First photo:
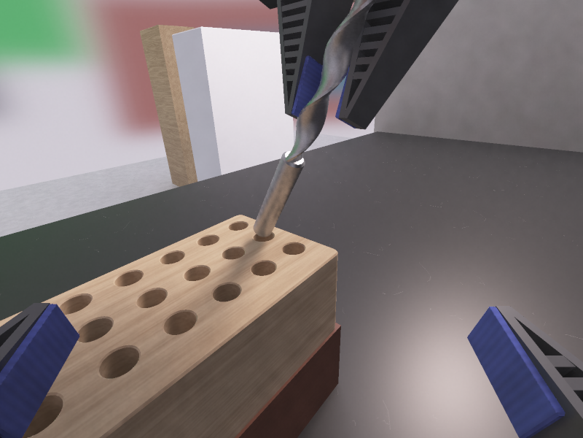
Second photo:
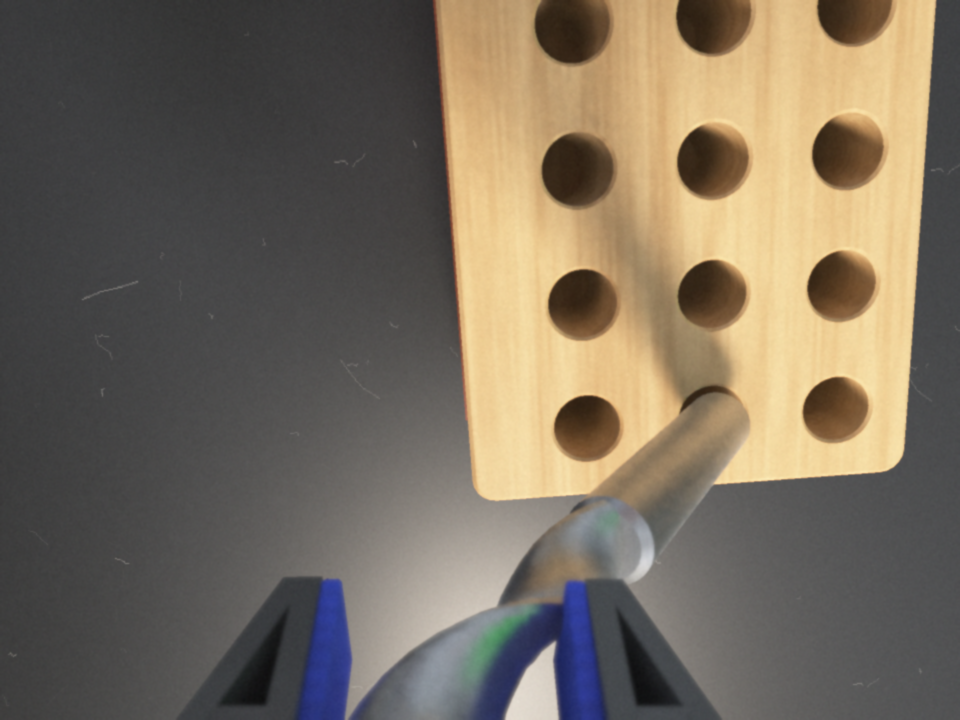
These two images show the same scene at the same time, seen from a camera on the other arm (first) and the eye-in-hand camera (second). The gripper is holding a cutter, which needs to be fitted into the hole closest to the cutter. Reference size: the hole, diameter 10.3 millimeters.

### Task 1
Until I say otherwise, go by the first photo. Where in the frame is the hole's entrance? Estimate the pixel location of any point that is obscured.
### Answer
(263, 236)
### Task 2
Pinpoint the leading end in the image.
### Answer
(262, 230)
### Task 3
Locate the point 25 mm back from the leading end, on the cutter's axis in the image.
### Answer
(277, 196)
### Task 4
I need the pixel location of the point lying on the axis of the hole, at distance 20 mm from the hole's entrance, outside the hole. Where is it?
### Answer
(260, 198)
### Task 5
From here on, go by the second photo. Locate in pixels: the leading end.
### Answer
(719, 421)
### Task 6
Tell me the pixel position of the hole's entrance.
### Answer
(712, 418)
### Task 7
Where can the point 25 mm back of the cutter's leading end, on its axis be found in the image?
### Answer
(670, 474)
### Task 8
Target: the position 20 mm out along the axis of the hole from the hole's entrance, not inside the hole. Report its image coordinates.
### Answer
(761, 467)
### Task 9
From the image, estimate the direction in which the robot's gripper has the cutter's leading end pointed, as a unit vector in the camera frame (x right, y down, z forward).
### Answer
[0.50, -0.19, 0.84]
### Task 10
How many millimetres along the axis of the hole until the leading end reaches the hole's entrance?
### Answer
3.6 mm
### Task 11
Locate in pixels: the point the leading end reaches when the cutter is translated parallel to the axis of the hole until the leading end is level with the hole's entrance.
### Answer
(711, 414)
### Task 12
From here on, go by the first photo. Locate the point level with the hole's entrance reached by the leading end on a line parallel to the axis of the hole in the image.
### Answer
(262, 236)
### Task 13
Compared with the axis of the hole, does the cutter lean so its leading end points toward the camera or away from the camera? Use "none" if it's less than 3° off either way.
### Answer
Away
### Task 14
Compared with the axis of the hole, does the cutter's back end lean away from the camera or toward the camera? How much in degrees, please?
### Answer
27° toward
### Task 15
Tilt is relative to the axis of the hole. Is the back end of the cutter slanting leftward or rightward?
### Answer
It slants rightward.
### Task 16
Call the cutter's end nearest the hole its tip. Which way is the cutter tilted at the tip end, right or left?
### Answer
Left
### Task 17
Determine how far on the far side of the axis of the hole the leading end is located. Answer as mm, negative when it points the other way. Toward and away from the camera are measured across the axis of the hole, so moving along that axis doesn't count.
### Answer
-0.6
